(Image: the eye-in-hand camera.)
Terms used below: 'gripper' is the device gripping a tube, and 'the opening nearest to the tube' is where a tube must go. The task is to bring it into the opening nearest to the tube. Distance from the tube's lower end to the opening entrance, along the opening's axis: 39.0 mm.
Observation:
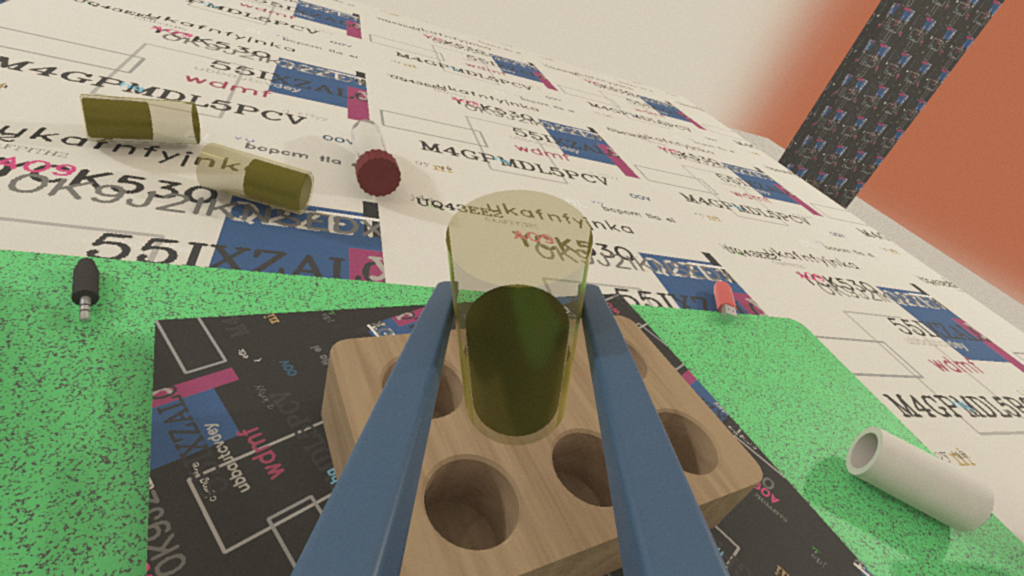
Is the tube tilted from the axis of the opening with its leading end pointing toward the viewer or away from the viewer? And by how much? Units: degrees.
17 degrees away
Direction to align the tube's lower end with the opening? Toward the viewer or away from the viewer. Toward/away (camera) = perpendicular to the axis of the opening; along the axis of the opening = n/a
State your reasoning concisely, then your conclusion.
Leading end at (515, 400), opening at (473, 499)
Gap along the axis ≈ 39.0 mm
Pushed straight in, it lands at (477, 483)
Its miss has a component of 15.5 px away from the viewer
Scale that way ≈ 2.87 px/mm
Offset = 15.5 / 2.87 = 5.4 mm
Final answer: toward
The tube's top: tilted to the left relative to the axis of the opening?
yes
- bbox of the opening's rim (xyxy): [424, 457, 520, 548]
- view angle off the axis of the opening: 35 degrees
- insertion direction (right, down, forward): [-0.30, 0.78, 0.56]
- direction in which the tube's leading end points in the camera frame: [0.00, 0.67, 0.74]
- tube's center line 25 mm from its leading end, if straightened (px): (547, 330)
